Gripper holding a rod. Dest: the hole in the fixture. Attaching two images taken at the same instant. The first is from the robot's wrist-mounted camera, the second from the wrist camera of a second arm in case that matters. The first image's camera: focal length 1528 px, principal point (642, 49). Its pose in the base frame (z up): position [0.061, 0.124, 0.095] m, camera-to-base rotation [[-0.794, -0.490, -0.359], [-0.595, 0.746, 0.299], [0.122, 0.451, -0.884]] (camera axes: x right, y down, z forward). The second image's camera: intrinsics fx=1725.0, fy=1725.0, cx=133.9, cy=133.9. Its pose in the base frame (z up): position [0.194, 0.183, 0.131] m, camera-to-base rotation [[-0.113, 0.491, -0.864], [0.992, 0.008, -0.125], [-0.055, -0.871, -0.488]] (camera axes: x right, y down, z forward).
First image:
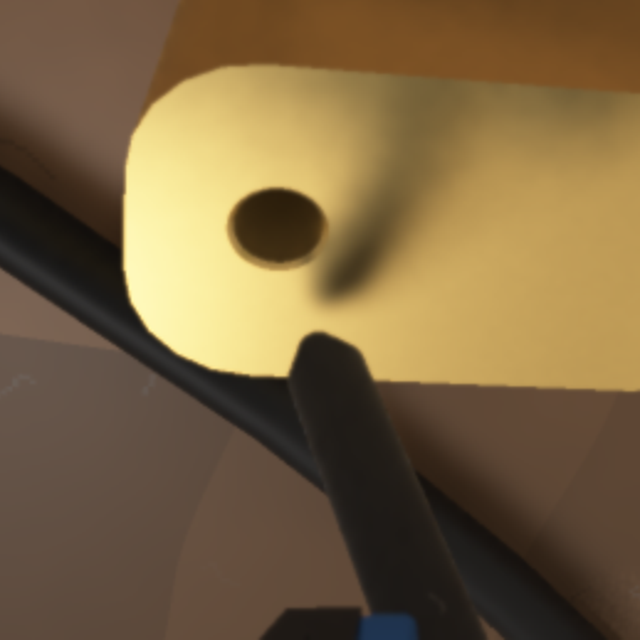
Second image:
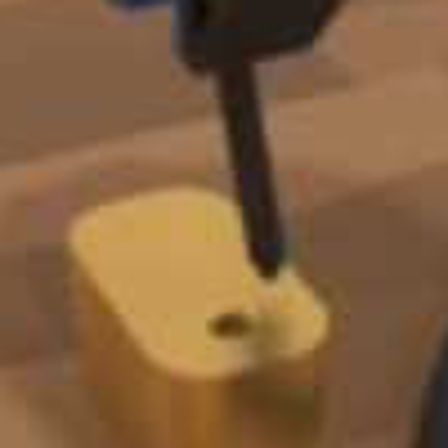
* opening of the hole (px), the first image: (277, 229)
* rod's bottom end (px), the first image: (315, 345)
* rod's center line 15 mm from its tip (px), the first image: (387, 524)
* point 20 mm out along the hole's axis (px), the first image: (238, 476)
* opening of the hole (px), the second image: (230, 323)
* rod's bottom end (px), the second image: (271, 278)
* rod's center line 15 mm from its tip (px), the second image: (248, 148)
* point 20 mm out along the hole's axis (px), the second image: (225, 164)
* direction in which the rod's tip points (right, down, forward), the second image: [0.18, 0.95, 0.23]
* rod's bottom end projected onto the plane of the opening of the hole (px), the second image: (271, 296)
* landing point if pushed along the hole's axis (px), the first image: (318, 319)
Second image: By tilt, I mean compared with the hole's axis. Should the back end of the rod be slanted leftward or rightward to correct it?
It should be slanted rightward.
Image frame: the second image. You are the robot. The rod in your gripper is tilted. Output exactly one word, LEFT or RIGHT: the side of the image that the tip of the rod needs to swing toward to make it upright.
LEFT
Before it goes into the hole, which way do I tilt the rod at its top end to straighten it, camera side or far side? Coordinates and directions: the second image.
Camera side
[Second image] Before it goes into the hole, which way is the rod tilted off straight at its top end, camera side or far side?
Far side
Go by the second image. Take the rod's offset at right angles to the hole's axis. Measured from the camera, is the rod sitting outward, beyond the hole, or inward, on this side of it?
Outward
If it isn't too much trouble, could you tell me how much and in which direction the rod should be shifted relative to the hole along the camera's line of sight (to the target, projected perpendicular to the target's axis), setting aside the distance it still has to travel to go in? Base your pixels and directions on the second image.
4.9 mm toward the camera
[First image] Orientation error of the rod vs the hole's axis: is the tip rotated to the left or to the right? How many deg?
17° left
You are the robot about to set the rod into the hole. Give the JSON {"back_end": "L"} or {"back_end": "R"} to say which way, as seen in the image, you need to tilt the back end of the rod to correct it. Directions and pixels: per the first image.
{"back_end": "L"}
